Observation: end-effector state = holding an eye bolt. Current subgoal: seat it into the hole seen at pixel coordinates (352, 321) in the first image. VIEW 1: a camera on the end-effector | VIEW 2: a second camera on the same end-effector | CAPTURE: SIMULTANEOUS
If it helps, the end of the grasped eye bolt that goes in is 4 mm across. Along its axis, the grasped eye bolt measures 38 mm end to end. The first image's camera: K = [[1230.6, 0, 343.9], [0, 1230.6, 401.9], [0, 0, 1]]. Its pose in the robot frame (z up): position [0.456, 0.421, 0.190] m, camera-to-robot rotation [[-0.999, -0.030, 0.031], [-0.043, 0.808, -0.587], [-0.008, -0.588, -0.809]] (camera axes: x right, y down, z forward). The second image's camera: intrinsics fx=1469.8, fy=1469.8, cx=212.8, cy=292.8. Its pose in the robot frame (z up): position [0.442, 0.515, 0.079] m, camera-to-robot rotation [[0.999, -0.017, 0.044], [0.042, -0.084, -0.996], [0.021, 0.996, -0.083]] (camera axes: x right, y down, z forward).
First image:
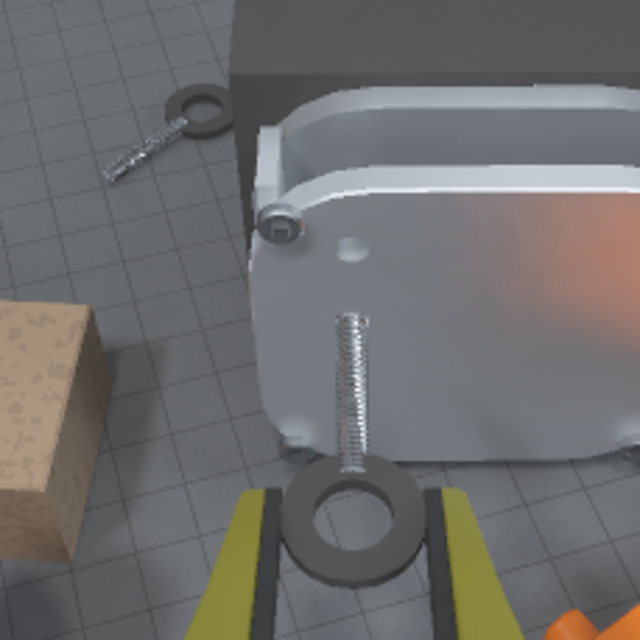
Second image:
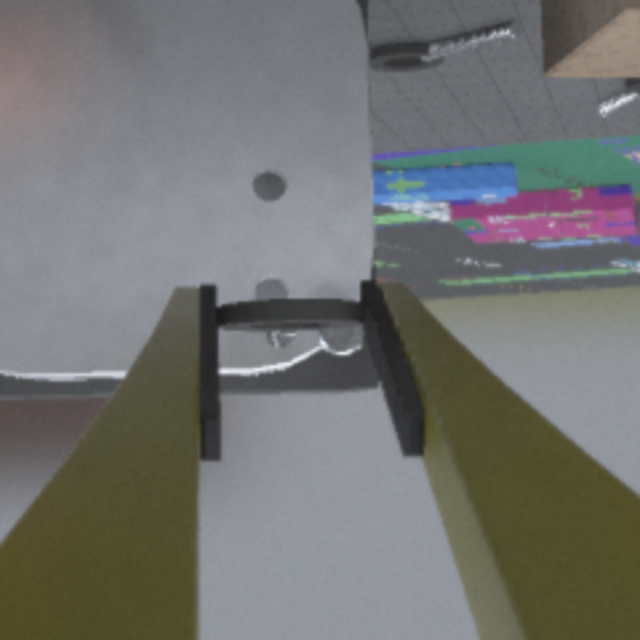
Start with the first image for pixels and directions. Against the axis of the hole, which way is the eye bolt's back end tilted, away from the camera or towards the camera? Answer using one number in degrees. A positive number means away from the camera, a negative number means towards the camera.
1
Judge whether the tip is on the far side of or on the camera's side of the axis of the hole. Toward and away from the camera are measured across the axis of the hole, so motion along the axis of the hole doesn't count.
camera's side
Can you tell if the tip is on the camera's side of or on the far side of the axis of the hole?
camera's side
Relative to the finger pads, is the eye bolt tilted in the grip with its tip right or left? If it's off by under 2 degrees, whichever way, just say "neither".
neither
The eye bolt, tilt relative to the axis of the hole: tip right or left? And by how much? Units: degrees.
0 degrees
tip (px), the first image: (351, 321)
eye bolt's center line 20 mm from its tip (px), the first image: (352, 452)
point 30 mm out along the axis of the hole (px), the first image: (352, 488)
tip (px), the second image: (280, 333)
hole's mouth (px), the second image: (269, 184)
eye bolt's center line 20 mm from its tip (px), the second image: (286, 321)
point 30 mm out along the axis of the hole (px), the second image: (278, 147)
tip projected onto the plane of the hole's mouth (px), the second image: (274, 340)
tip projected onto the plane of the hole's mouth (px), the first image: (350, 214)
